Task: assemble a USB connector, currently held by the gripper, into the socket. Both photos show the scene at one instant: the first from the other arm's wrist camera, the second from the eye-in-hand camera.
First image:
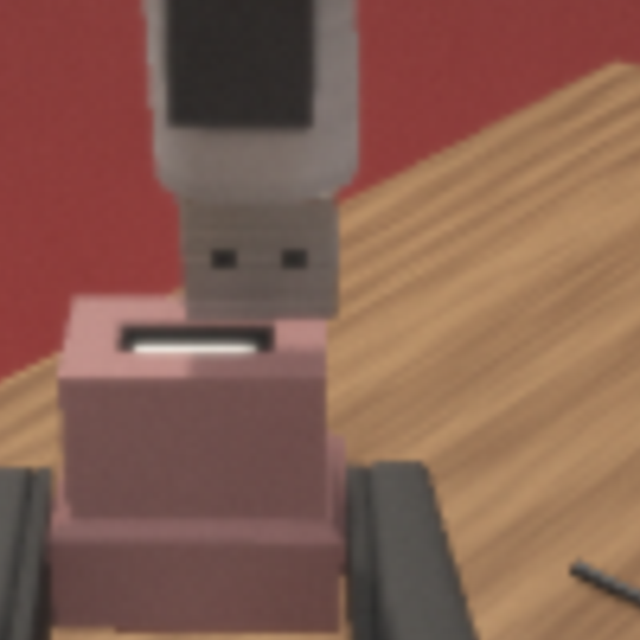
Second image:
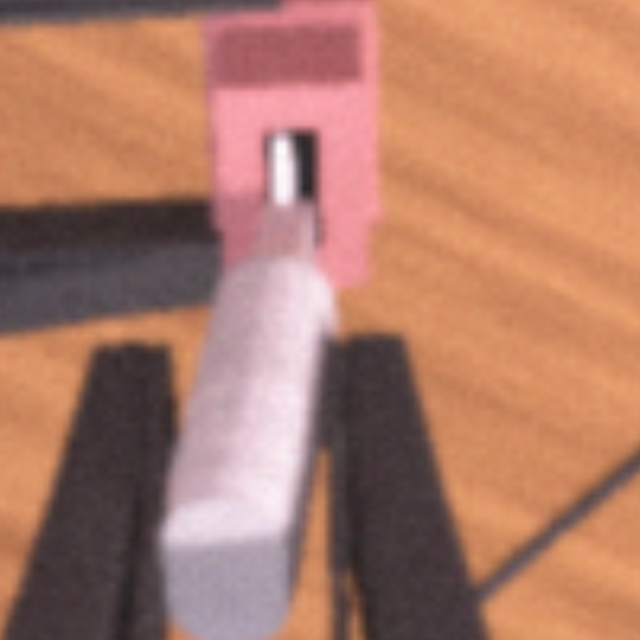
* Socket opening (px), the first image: (196, 336)
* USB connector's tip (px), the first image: (262, 305)
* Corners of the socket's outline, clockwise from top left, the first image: (120, 321), (275, 322), (273, 352), (114, 351)
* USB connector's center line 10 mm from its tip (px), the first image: (257, 195)
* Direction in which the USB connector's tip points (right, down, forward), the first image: [0.05, 0.78, 0.62]
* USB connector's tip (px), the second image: (291, 258)
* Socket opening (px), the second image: (293, 190)
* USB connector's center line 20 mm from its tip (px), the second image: (266, 376)
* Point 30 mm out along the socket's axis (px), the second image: (294, 371)
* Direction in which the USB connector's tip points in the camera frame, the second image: [0.14, -0.56, 0.81]
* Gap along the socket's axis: 3 mm
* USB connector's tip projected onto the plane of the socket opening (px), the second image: (291, 241)
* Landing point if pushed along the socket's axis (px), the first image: (262, 339)
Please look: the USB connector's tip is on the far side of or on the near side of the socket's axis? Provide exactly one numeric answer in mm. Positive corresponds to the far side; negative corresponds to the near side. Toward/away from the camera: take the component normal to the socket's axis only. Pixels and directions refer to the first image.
-1
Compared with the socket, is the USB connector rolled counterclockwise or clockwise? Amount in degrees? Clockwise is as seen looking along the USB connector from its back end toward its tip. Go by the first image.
0°
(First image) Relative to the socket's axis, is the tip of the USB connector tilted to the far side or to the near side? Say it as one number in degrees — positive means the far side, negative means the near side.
6
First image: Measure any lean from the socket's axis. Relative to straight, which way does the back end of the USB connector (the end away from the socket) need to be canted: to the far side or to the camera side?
Far side
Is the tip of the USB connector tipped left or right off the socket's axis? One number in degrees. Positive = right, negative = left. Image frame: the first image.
1
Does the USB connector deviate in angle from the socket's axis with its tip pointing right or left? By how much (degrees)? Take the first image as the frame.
Right, 1°
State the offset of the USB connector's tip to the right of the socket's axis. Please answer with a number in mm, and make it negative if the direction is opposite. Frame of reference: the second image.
0
